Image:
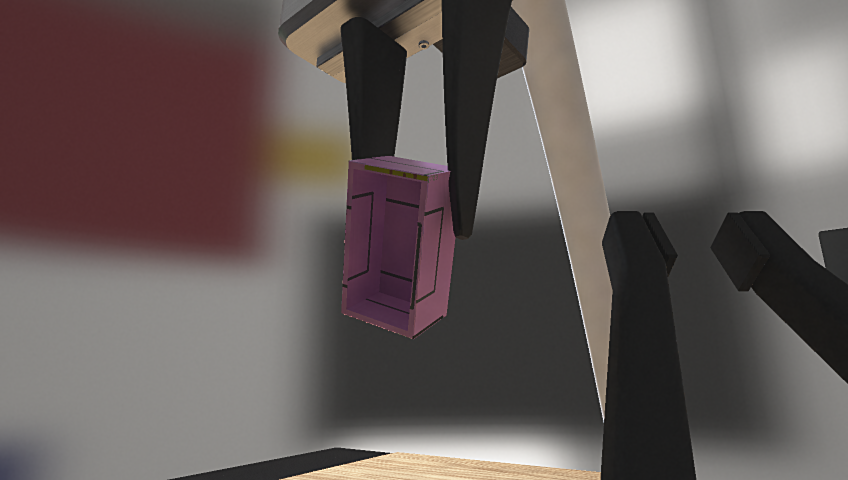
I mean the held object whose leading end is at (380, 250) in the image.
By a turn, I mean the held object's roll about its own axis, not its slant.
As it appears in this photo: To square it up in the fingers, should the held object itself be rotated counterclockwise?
Yes

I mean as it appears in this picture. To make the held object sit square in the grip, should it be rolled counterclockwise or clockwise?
Counterclockwise

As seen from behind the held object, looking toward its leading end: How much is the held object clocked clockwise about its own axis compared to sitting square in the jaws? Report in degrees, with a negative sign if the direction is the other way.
-25

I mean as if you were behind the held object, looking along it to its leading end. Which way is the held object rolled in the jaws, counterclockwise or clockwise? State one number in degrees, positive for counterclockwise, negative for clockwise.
25
